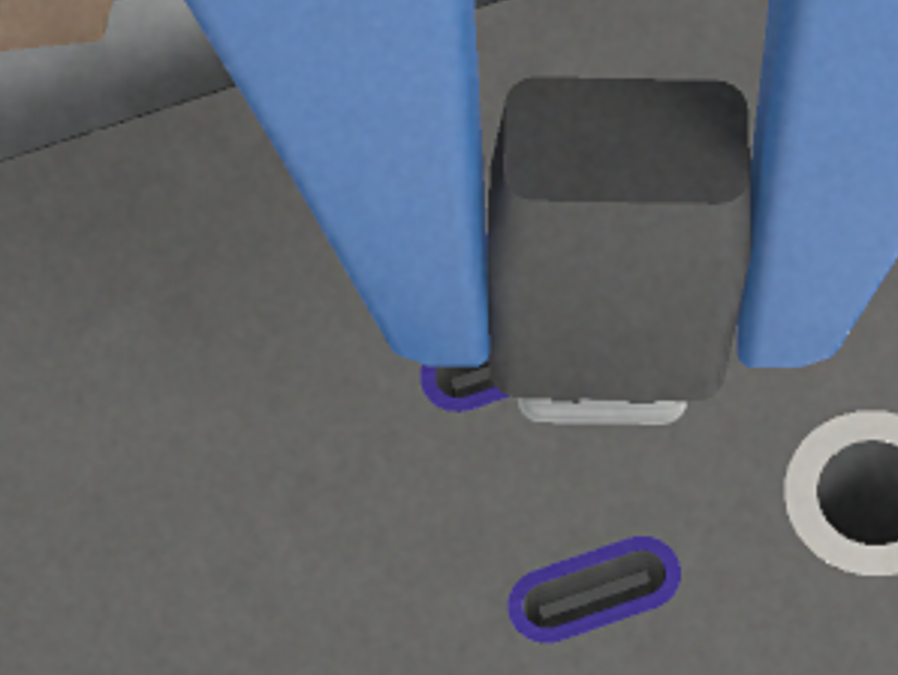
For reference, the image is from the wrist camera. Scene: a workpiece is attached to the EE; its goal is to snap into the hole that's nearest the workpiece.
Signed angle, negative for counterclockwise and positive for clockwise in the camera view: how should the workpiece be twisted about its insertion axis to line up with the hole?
-21°
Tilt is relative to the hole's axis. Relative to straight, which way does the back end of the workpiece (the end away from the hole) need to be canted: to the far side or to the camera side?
Far side
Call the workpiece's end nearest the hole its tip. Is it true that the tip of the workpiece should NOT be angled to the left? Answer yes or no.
yes
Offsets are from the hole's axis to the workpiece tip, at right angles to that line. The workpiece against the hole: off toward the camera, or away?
away
